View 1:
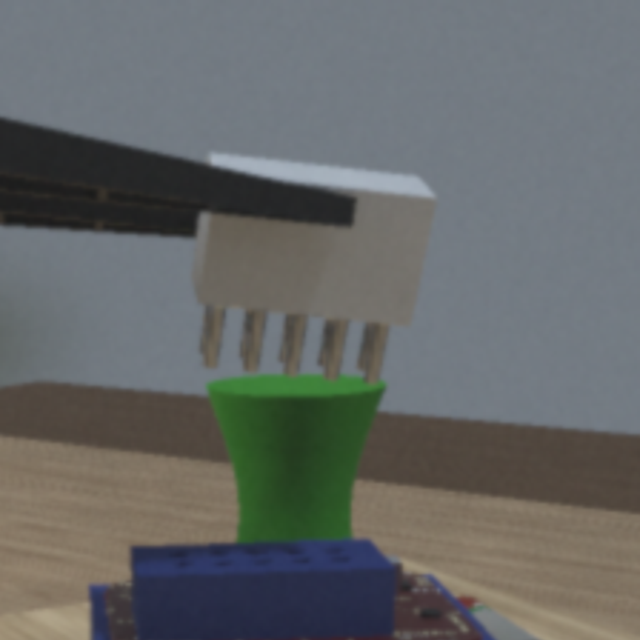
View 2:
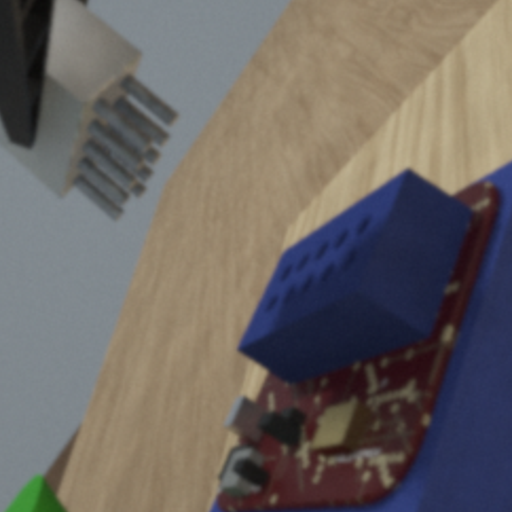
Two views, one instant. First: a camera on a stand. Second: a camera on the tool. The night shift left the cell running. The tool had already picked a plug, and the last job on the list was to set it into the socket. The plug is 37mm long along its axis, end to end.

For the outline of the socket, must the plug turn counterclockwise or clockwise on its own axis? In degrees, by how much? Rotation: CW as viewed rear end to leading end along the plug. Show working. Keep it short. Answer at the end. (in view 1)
Across its leading end, its midline runs from (200, 358) to (374, 376)
Matched to the socket, that would run from (200, 358) to (374, 376)
So it's rolled about 0°
So: 0°

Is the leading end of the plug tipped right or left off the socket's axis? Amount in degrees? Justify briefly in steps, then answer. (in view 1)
Leading end at (288, 367)
30 mm back along its center line: (314, 214)
If it were straight, that would be at (289, 209)
The difference has a component of 24.3 px right
At about 5.28 px/mm, that's 24.3 / 5.28 = 4.6 mm
Its rear end leans asin(4.6 / 30) = 9° that way, so its leading end points left
So: Left, 9°

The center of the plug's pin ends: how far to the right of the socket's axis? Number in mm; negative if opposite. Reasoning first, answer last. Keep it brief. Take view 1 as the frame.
Leading end at (288, 367), socket at (258, 556)
Gap along the axis ≈ 38.1 mm
Pushed straight in, it lands at (286, 555)
Its miss has a component of 28.2 px right
Scale that way ≈ 4.9 px/mm
Offset = 28.2 / 4.9 = 5.8 mm
So: 5.8

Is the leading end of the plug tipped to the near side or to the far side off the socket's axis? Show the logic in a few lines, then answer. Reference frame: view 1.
If it were straight, the plug would be seen about 84° from end-on
It's seen about 73° from end-on
Its rear end leans 84 - 73 = 11° to the near side, so its leading end points to the far side
So: Far side
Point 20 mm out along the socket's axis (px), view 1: (258, 459)
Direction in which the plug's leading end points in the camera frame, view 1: [-0.12, 0.87, 0.49]
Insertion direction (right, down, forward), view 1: [0.02, 0.95, 0.30]
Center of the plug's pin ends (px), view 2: (145, 171)
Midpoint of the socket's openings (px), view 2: (313, 267)
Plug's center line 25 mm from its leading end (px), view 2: (57, 96)
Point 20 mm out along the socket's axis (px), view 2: (229, 211)
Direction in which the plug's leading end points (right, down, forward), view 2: [0.74, 0.63, -0.24]
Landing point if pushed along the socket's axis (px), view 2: (300, 274)

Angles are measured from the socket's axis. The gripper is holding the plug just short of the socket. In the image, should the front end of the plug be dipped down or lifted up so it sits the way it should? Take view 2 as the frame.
up

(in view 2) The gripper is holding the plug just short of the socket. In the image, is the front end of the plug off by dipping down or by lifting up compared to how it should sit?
down
